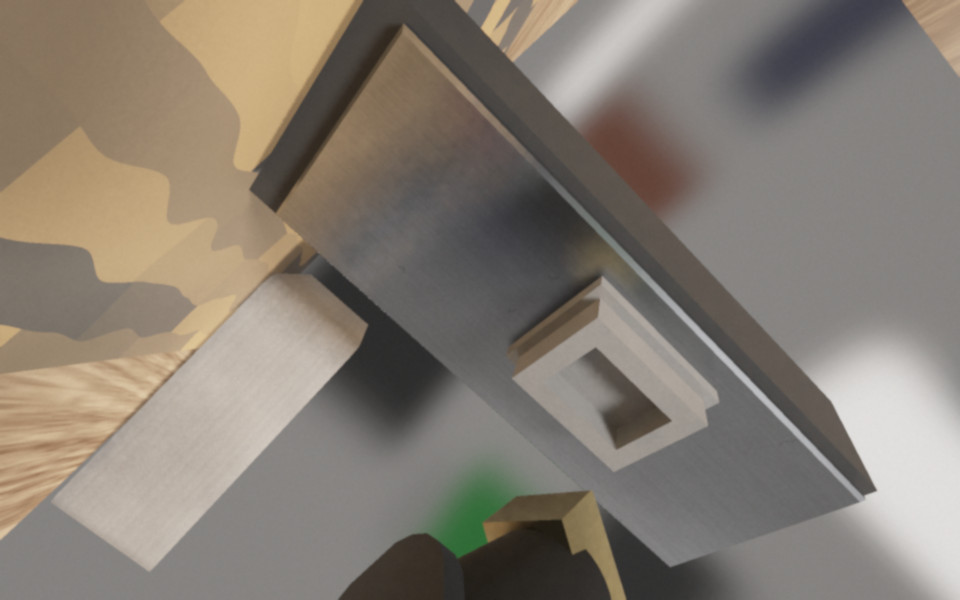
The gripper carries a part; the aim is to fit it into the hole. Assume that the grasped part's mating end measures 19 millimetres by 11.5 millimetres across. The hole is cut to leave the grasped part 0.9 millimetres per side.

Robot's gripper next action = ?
Swing the part's tail end 20° to the right and 22° further from the camera, pivoting on its tip. Twist it 18° anticlockwise, as seen from its tail end. Shift the part 2.4 mm to the right and 1.0 mm further from the camera. Then guide it straight in.
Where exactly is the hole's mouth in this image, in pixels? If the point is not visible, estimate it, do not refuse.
(606, 401)
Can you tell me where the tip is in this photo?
(576, 562)
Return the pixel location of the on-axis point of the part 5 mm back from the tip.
(559, 584)
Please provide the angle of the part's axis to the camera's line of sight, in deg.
40°
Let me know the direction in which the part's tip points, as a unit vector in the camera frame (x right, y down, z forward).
[0.57, -0.08, 0.82]
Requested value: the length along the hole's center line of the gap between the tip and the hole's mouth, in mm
34.0 mm
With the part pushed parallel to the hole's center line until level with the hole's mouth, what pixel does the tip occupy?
(594, 395)
